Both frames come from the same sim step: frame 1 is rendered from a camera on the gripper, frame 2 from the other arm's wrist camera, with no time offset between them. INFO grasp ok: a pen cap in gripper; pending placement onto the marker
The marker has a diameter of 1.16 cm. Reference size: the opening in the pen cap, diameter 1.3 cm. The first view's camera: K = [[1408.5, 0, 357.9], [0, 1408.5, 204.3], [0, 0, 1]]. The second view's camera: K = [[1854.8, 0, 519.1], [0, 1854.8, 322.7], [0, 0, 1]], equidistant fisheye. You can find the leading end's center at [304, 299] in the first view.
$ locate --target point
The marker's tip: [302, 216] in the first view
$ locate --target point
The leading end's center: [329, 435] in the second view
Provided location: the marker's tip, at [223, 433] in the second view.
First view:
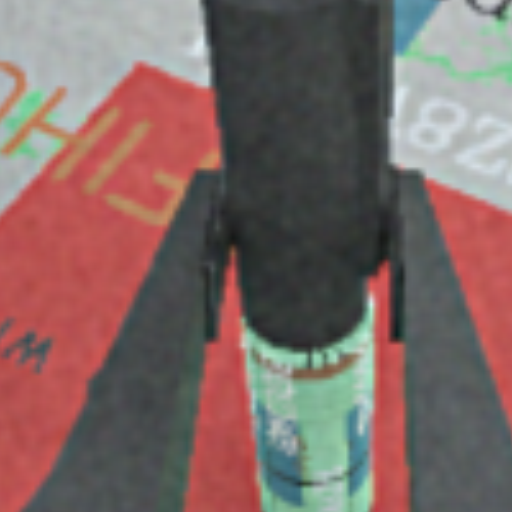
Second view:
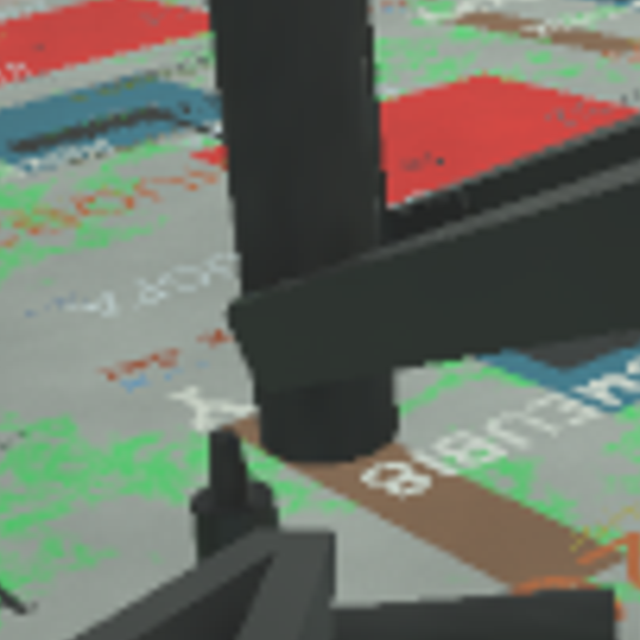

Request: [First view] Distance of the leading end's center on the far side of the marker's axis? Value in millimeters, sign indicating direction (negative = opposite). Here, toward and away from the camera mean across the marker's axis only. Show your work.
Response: The first view: leading end at [304, 299], marker at [302, 216]
The second view: leading end at [329, 435], marker at [223, 433]
Let g be the gap along the axis, d the offset away from the first view's camera, and s the offset to the right in the first view
s ≈ -0.4 mm
In the first view it looks -10.5 mm out along the axis: 0.63 g + 0.78 d = -10.5
In the second view it looks -1.9 mm out along the axis: 0.91 g + 0.2 d + 0.36 s = -1.9
Solving: g = 1.3 mm, d = -14.5 mm
=> -14.5
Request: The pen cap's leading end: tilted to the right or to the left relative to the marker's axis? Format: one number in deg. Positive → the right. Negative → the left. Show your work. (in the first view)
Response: Leading end at [304, 299]
50 mm back along its center line: [286, 10]
If it were straight, that would be at [289, 8]
The difference has a component of 3.3 px to the left
At about 10.05 px/mm, that's 3.3 / 10.05 = 0.3 mm
Its rear end leans asin(0.3 / 50) = 0° that way
=> 0
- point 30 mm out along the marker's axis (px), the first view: [295, 57]
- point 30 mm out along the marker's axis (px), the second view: [191, 198]
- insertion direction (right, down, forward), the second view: [0.06, 0.93, 0.37]
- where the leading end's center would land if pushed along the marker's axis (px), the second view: [330, 444]
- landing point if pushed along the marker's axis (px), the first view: [304, 304]
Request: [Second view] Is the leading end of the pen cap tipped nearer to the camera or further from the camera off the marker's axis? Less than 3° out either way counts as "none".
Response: none
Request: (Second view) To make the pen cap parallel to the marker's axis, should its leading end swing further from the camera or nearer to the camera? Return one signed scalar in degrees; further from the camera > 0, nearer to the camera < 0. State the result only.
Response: -1
